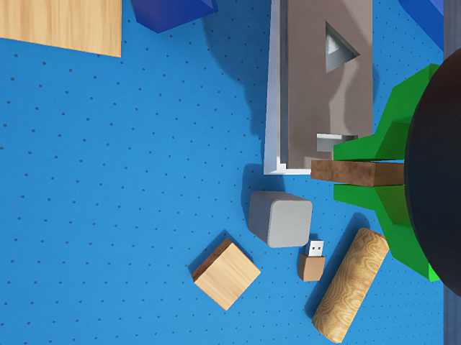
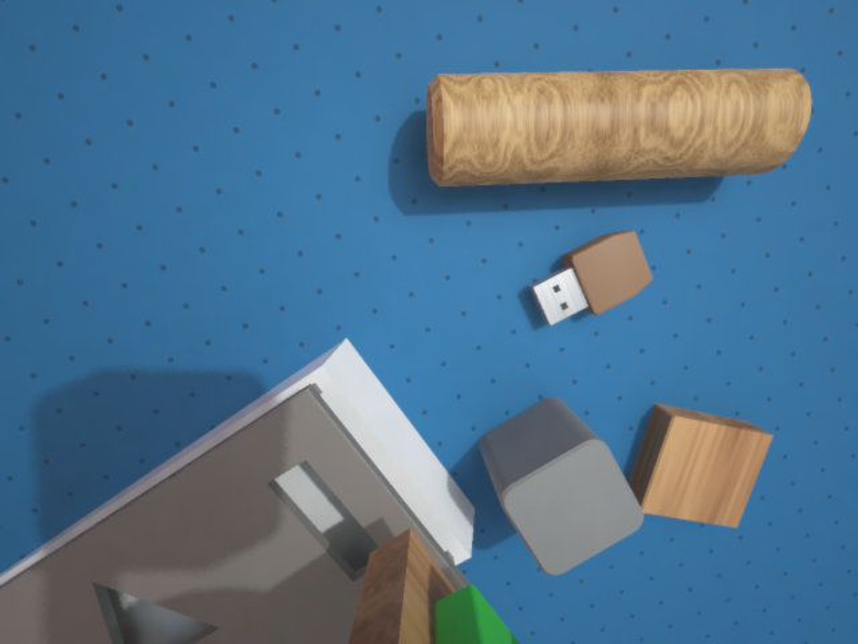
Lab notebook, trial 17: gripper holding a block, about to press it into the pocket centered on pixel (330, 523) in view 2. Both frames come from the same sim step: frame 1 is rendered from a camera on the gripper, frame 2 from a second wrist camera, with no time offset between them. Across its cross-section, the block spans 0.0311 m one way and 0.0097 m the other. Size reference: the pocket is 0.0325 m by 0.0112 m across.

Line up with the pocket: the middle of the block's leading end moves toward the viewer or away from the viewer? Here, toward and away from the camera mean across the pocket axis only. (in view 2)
toward
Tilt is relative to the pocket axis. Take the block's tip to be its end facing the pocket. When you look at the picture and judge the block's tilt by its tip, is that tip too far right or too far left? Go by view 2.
The tip is too far right.
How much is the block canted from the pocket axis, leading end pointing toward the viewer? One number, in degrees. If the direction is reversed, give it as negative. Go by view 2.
-8
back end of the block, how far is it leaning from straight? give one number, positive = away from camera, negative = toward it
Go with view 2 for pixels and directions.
-8°
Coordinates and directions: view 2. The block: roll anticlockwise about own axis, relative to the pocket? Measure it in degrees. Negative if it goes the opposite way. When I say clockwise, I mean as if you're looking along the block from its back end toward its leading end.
0
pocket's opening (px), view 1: (338, 143)
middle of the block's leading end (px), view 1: (331, 169)
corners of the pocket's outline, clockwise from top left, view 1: (316, 132), (358, 135), (358, 152), (316, 151)
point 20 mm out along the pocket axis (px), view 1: (366, 138)
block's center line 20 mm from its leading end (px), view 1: (366, 172)
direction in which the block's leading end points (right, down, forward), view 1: [-0.46, -0.08, 0.88]
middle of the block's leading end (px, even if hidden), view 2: (433, 598)
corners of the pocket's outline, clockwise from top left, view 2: (266, 484), (305, 459), (390, 560), (352, 581)
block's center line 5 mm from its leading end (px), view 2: (433, 617)
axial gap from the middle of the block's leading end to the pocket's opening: 14 mm
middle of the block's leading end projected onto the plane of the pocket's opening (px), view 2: (433, 545)
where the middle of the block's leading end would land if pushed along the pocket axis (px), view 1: (313, 169)
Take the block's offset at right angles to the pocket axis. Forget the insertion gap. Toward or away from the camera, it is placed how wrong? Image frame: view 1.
Too much toward the camera
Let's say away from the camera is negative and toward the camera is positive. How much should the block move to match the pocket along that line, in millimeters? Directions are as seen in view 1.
-20 mm
